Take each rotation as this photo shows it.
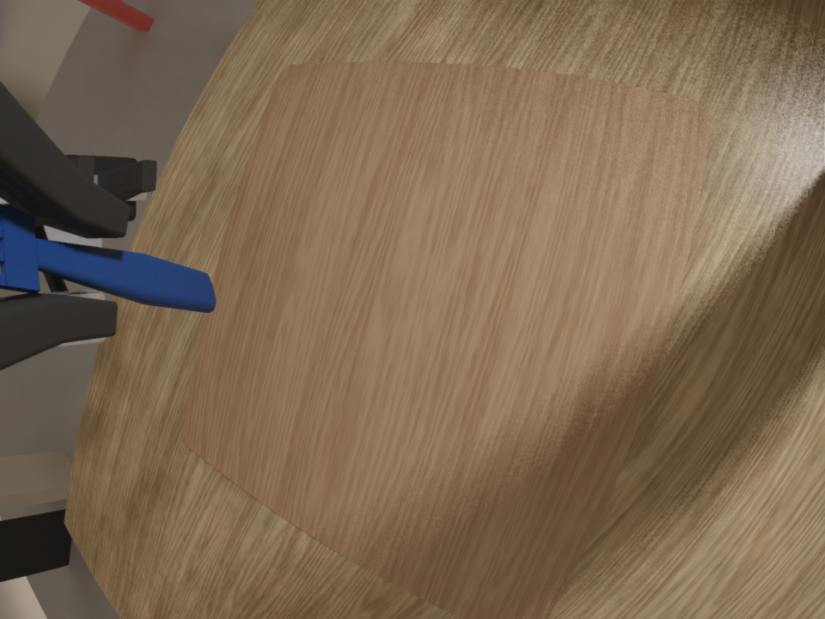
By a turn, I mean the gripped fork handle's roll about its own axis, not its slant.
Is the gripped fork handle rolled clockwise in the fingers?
No
